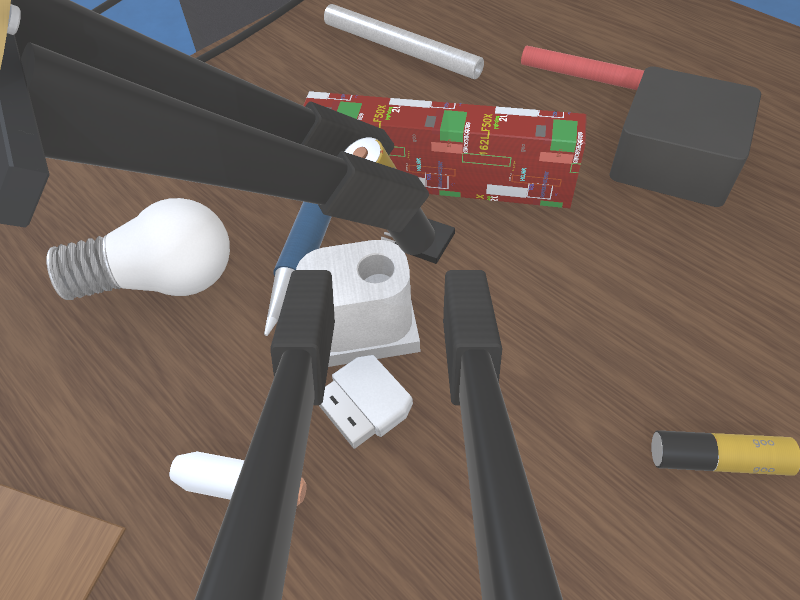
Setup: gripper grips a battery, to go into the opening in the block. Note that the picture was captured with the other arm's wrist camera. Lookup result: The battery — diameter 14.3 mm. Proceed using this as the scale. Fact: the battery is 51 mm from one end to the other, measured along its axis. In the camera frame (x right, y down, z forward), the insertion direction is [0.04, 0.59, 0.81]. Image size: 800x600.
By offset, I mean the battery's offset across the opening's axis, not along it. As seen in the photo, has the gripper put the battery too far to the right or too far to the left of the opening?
It has put it too far to the right.
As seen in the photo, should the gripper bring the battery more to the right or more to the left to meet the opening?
It should bring it more to the left.
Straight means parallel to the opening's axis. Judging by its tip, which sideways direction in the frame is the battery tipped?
Right
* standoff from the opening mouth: 24 mm
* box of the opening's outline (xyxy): [357, 253, 394, 282]
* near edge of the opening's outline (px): (376, 282)
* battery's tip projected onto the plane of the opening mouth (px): (418, 278)
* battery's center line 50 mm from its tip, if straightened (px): (413, 131)
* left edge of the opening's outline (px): (357, 269)
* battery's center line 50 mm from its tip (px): (361, 155)
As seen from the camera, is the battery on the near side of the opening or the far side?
near
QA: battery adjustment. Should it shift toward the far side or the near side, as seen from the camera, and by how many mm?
Far side, 7 mm
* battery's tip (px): (417, 238)
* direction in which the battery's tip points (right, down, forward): [0.37, 0.44, 0.82]
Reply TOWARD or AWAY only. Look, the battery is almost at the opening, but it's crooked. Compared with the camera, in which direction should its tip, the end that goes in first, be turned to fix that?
TOWARD
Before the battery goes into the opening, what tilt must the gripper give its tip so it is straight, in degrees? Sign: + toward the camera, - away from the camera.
+6.6°
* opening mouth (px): (376, 267)
